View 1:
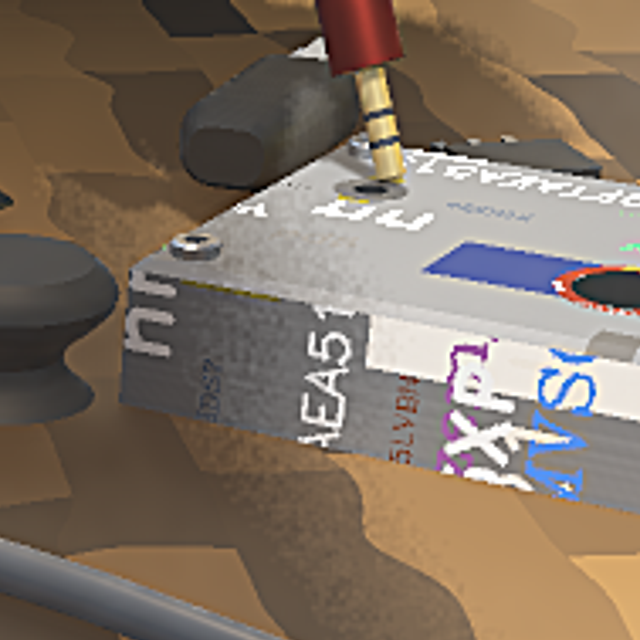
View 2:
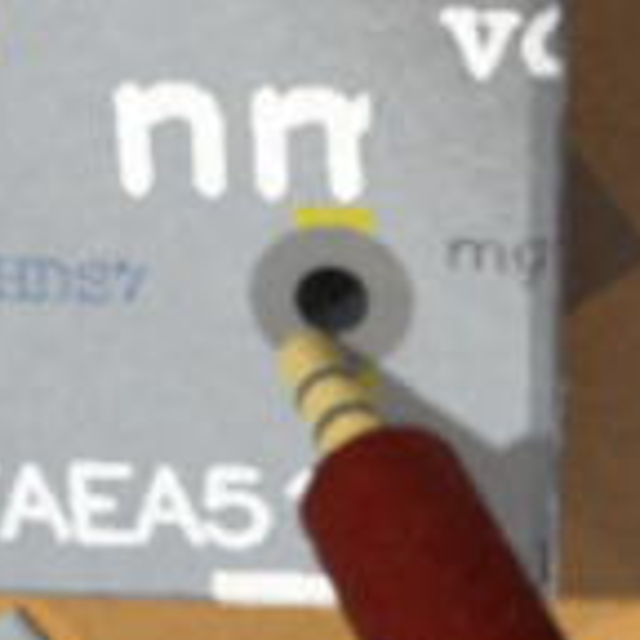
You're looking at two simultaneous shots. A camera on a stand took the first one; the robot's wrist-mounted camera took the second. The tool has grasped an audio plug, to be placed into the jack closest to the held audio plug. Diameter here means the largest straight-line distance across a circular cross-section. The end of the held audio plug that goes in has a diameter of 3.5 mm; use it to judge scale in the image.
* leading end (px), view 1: (392, 180)
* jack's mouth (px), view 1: (370, 190)
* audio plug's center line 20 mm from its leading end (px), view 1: (356, 18)
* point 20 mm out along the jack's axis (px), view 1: (389, 25)
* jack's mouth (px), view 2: (331, 299)
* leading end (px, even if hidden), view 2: (305, 353)
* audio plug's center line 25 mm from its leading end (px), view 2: (452, 626)
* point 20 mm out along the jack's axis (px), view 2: (280, 475)
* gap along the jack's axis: 0.7 mm
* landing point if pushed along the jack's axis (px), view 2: (307, 348)
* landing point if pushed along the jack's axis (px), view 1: (391, 186)

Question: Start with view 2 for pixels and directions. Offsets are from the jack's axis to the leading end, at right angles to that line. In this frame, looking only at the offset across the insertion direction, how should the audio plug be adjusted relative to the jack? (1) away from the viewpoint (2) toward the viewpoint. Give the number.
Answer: 2

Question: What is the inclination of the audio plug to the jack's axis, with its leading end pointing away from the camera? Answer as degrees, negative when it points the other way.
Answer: 0

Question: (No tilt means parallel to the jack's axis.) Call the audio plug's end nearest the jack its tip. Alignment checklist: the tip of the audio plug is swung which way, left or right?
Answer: left

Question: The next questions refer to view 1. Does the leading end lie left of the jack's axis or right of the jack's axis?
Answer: right

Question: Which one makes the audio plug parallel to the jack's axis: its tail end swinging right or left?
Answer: right

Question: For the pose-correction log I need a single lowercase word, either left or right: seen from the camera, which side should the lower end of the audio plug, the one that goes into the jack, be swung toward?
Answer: left

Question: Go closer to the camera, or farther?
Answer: Closer.

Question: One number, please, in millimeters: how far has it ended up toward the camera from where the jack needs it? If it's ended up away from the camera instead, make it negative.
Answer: -2.2 mm
